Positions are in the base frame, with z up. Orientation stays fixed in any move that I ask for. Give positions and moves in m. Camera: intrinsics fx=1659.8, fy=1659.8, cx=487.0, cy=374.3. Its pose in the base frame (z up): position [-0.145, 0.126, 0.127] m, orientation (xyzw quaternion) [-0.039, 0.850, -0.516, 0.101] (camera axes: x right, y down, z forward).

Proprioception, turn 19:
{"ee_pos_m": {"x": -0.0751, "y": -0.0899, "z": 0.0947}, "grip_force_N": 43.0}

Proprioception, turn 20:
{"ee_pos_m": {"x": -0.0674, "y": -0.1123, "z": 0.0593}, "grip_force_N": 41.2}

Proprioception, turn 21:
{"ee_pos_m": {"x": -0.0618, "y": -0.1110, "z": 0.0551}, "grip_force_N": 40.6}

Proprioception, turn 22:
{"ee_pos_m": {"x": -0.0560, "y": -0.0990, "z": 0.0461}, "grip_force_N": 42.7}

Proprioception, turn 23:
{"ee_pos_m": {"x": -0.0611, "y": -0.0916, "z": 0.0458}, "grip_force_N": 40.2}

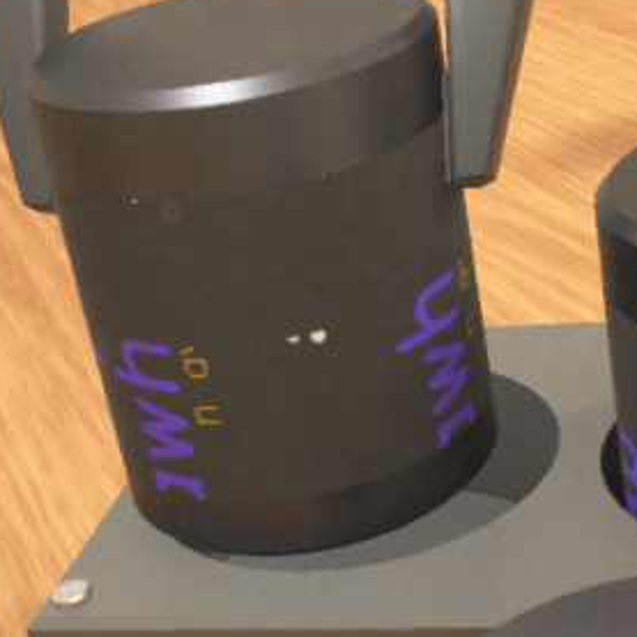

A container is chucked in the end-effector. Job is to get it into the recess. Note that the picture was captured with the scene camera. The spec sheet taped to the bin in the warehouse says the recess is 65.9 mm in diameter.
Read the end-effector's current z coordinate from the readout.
0.0458 m
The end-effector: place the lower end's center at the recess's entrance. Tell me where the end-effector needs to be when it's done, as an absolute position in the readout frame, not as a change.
{"x": -0.0673, "y": -0.0930, "z": 0.0457}
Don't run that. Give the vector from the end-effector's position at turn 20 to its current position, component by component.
{"x": 0.0063, "y": 0.0207, "z": -0.0135}
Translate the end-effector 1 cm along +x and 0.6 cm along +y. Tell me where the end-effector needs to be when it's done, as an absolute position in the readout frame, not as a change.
{"x": -0.0511, "y": -0.0856, "z": 0.0458}
